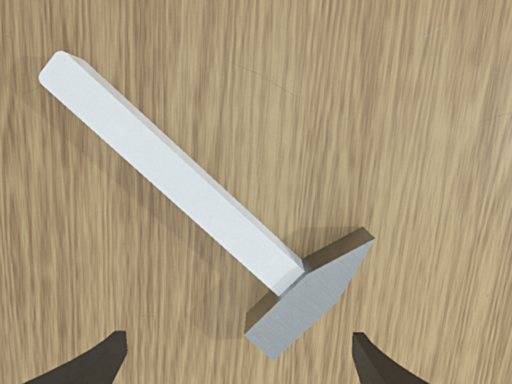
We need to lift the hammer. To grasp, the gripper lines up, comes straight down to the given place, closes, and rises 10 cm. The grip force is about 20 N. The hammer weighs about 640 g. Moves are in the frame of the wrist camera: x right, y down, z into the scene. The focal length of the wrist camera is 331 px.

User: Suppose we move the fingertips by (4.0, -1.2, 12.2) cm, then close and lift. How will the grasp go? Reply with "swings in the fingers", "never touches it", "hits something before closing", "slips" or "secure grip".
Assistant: hits something before closing

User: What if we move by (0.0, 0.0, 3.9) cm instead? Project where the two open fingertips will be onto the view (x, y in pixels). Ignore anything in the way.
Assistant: (159, 304) and (327, 304)

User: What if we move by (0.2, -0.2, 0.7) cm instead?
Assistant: (138, 328) and (350, 329)
